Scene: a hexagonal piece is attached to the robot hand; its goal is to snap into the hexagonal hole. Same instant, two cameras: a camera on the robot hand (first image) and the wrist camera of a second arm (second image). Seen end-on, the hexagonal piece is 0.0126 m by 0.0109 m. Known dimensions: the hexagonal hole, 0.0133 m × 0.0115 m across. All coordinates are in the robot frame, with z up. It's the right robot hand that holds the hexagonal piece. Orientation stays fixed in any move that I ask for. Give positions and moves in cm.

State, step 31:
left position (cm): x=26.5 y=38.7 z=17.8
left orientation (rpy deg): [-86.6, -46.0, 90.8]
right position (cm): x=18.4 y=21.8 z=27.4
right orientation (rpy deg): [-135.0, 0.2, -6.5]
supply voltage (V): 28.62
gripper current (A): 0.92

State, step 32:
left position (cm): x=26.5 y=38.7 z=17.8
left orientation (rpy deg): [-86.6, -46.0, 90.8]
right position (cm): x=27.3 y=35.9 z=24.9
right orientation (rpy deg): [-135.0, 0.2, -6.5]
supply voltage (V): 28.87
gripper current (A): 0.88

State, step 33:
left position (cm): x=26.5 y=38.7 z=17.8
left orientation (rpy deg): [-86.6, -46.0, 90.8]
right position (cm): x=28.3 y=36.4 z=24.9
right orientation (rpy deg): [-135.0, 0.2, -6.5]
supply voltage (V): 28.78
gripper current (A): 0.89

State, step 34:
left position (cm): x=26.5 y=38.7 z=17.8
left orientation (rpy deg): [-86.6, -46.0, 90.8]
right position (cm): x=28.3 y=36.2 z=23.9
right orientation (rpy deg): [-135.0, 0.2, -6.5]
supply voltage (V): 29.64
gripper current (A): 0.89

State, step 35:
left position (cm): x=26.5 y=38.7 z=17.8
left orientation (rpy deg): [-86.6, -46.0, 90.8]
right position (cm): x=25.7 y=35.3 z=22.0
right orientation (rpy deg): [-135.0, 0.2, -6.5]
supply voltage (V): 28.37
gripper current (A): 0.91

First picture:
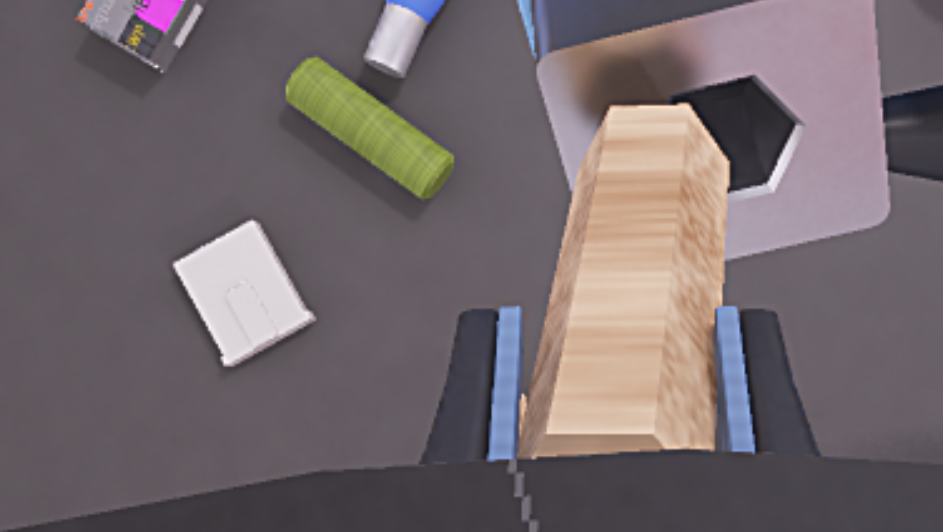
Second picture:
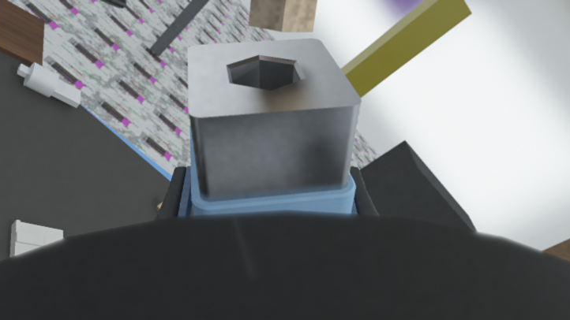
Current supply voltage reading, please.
28.37 V
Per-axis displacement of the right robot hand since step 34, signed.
x=-2.6 y=-0.9 z=-1.9
